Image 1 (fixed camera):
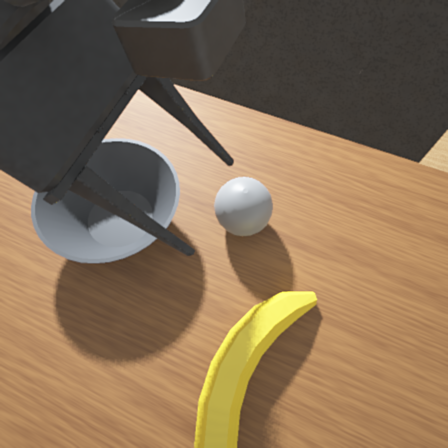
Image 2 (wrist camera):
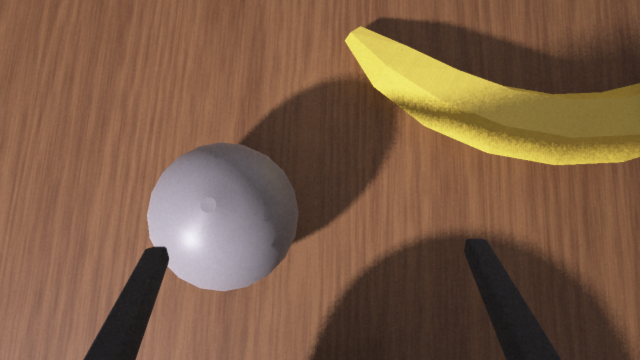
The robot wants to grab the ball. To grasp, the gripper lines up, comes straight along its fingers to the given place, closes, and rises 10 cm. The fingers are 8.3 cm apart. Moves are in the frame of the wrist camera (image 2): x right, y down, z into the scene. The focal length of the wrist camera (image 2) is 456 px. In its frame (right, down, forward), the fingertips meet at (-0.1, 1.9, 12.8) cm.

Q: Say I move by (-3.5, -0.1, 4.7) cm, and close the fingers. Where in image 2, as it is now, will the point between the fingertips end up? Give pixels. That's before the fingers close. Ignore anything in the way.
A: (225, 227)

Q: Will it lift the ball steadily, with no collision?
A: Yes

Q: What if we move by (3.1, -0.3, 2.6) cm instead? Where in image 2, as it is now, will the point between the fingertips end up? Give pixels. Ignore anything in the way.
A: (409, 230)

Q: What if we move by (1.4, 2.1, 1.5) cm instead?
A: (362, 309)
